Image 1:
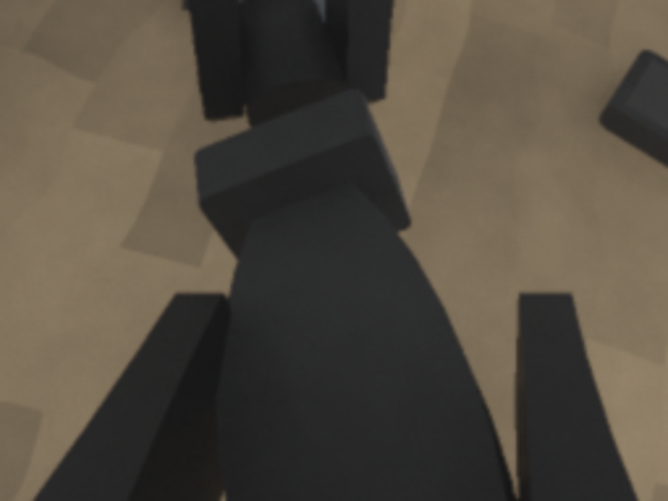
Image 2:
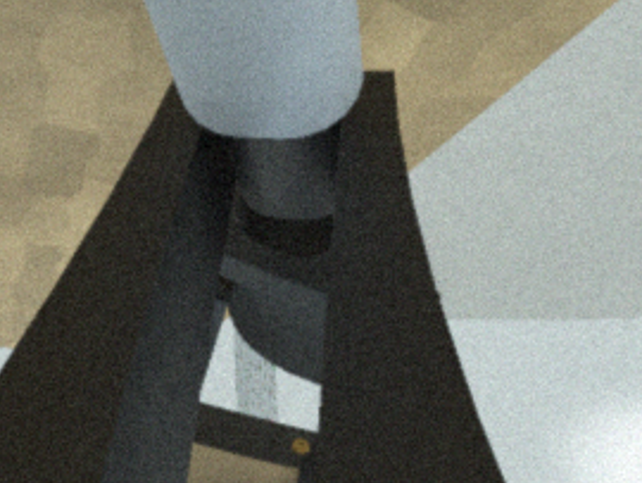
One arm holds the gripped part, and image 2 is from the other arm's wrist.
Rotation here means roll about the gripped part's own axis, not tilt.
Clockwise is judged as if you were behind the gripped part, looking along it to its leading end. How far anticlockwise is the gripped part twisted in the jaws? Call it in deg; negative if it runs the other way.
11.5

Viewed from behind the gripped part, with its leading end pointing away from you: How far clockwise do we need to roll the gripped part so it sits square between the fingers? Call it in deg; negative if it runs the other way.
11.5
